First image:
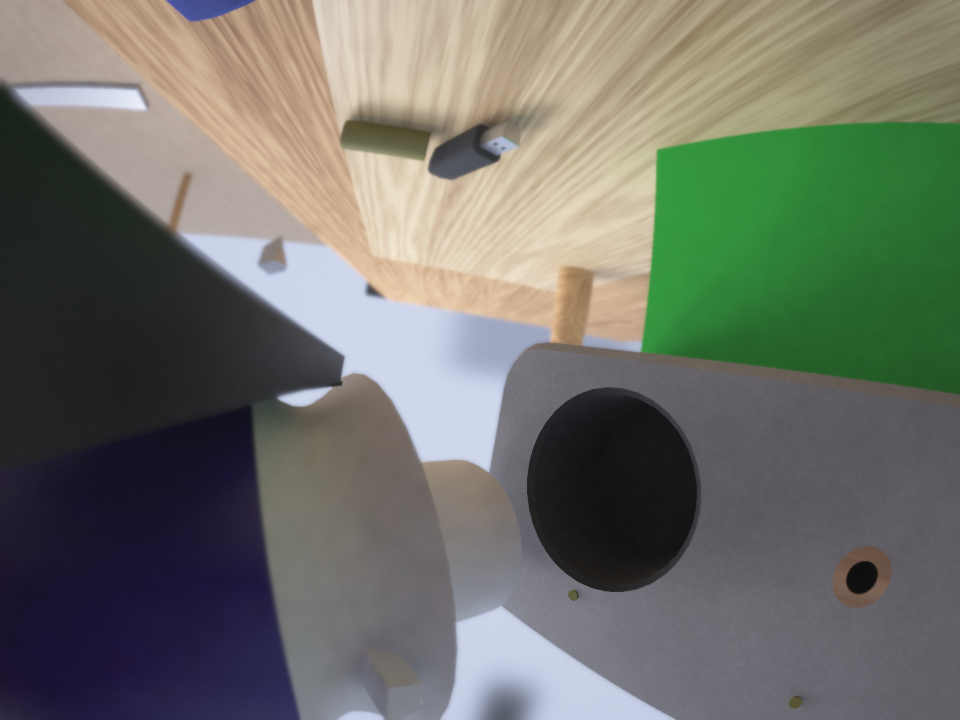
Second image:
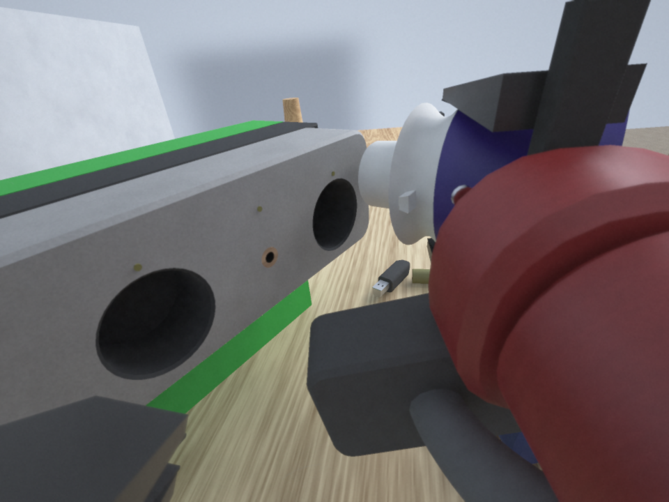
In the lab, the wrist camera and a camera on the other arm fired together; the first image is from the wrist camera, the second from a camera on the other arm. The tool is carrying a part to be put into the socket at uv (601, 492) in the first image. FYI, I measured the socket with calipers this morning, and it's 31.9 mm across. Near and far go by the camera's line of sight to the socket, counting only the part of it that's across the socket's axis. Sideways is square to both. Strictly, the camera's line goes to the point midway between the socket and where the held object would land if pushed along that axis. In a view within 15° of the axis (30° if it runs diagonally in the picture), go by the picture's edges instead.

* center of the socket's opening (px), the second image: [336, 215]
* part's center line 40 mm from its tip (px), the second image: [463, 181]
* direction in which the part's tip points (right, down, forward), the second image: [-0.80, -0.20, 0.57]
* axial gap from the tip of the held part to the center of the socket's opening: 9 mm
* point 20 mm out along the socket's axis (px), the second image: [373, 224]
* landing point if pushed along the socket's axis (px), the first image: [506, 529]
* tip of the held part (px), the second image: [374, 174]
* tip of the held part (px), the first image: [470, 536]
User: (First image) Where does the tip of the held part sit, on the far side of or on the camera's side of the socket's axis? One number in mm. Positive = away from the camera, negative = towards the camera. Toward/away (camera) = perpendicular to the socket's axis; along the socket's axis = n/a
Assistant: +24
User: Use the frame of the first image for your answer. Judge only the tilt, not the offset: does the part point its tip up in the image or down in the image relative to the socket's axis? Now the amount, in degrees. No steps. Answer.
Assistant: up, 2 deg
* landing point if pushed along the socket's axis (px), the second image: [358, 172]
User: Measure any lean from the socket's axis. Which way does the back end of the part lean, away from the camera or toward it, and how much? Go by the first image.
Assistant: Away from the camera, 2 degrees.
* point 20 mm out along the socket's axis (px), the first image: [511, 510]
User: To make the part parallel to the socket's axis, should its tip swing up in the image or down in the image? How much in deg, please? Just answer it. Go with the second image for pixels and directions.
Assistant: up, 3 deg
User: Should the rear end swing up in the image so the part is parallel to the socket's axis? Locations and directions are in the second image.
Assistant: no
